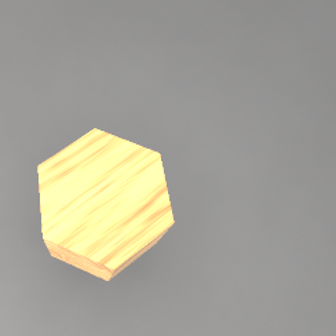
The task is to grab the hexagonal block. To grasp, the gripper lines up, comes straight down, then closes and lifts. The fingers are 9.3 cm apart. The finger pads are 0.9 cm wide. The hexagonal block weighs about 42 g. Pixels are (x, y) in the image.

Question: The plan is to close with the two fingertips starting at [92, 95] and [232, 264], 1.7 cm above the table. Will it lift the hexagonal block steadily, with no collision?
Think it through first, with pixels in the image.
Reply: Way in: clear.
The fingers overlap it by 2.1 cm from their tips.
They meet a corner or a slope.
That's too steep for friction to hold.
Answer: No.
